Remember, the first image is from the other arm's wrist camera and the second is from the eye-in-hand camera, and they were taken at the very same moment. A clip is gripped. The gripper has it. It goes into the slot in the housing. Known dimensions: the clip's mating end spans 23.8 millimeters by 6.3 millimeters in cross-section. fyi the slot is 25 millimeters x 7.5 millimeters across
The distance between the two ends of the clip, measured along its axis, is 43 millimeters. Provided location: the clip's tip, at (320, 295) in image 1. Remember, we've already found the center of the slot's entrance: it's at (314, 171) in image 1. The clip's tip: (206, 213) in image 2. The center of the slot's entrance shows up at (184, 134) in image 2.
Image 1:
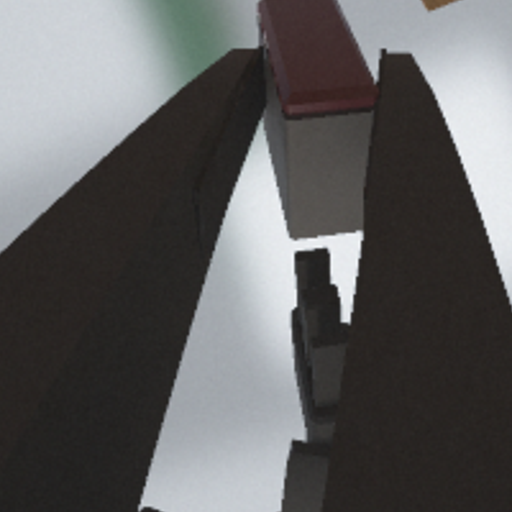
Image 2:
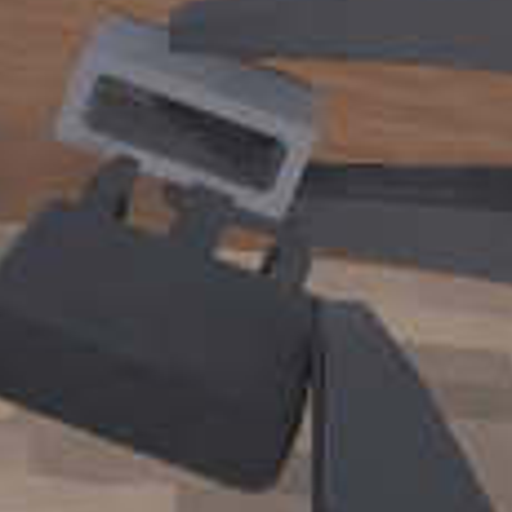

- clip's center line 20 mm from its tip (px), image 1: (323, 358)
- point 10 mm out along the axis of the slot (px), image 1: (314, 218)
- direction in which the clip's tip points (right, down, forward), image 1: [-0.01, -0.80, -0.60]
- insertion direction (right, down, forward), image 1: [0.00, -0.85, -0.52]
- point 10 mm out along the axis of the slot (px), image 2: (177, 159)
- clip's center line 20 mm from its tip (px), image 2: (172, 286)
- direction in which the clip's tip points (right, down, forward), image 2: [0.16, -0.41, 0.90]
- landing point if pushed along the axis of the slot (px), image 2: (219, 147)
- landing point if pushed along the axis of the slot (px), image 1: (319, 189)
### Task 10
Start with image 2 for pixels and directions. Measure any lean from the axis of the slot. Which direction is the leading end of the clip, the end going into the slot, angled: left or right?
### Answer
right
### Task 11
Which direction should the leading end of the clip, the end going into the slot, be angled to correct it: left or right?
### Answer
left
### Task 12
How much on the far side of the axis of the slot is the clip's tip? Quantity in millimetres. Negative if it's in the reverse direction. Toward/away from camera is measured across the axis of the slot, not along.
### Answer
1
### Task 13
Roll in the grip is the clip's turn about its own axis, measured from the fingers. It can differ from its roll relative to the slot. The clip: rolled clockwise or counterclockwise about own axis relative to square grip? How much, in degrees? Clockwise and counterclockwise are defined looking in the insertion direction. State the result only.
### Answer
20° clockwise
